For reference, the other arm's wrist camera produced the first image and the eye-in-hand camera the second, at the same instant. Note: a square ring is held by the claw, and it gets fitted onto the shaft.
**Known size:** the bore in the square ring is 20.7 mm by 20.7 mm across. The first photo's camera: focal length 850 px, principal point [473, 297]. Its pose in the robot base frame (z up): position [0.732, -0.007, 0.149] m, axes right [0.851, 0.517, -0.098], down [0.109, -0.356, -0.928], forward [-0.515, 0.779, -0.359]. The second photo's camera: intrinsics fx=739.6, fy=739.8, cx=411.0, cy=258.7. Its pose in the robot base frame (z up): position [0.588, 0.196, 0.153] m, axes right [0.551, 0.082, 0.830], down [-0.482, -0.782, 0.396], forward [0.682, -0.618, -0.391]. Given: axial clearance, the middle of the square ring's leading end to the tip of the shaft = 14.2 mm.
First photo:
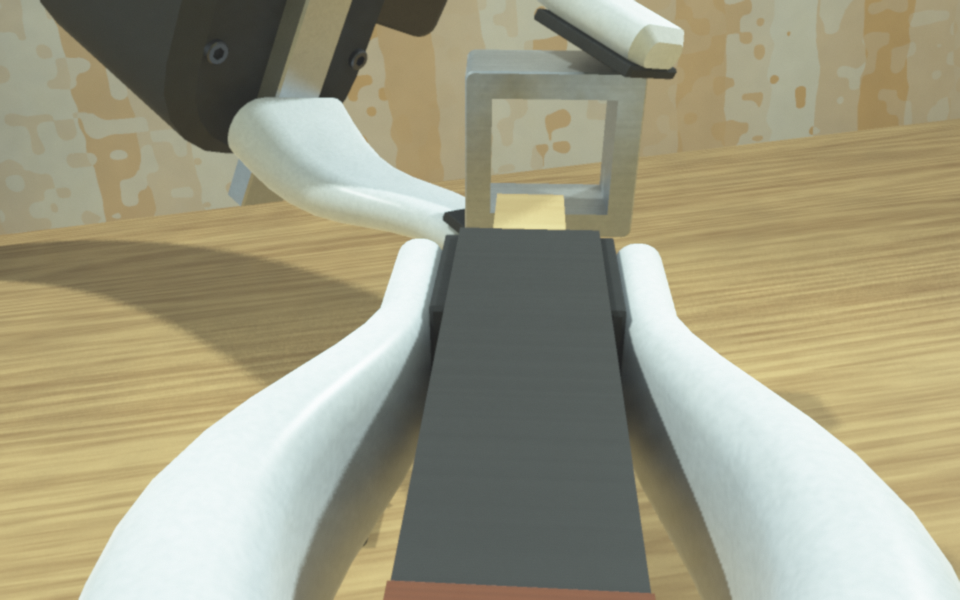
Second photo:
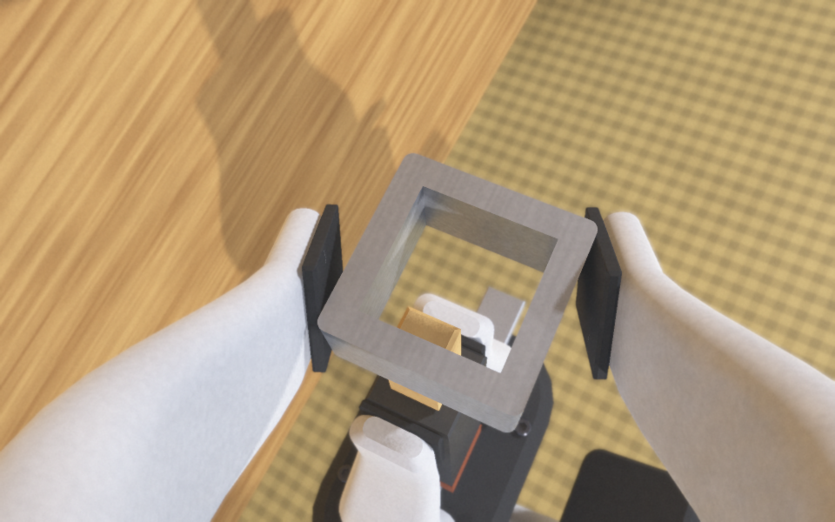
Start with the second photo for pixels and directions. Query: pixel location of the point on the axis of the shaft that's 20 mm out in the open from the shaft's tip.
[414, 296]
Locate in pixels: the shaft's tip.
[421, 341]
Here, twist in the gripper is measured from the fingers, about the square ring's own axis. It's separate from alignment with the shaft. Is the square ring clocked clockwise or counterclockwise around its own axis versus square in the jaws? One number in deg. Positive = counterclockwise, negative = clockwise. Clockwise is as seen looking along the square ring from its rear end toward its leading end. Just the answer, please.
-23.0
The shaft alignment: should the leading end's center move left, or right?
Left
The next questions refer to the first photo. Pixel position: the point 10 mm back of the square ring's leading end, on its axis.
[548, 138]
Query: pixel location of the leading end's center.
[551, 158]
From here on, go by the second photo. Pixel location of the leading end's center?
[459, 305]
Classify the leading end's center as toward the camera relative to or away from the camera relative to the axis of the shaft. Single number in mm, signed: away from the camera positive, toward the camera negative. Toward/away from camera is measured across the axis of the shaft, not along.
0.3
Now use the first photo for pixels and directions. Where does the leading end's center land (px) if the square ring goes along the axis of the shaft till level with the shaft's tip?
[552, 190]
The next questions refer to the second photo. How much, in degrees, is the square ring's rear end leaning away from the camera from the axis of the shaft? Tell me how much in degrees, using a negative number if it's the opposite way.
-3.1
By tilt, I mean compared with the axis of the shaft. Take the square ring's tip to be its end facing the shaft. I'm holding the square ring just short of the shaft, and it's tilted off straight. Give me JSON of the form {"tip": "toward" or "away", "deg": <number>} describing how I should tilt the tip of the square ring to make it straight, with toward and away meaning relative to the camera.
{"tip": "toward", "deg": 3.1}
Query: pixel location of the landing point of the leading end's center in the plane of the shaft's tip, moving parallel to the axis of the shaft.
[459, 336]
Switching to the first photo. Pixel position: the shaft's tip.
[529, 222]
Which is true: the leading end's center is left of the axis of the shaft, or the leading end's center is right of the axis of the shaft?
Right
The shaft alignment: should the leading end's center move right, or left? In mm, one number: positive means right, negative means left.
-3.7
